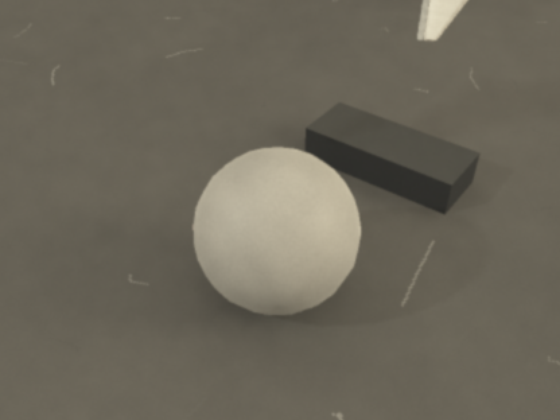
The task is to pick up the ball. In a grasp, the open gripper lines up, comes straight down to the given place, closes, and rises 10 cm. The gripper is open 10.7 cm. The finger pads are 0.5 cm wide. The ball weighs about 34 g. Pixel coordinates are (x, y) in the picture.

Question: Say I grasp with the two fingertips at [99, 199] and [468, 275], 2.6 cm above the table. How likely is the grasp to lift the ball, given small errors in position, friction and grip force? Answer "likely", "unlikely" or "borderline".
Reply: likely
